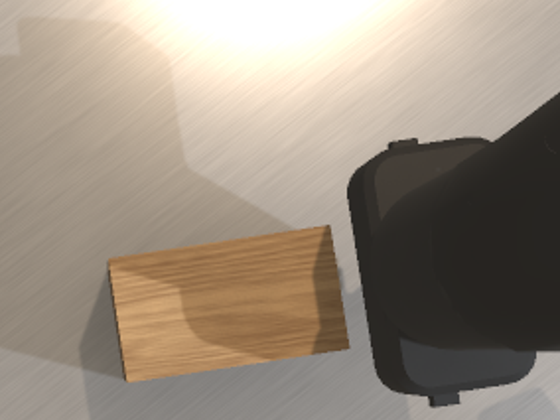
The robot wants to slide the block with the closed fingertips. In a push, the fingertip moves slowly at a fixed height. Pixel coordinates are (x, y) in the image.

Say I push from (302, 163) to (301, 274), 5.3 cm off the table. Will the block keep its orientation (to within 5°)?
No.
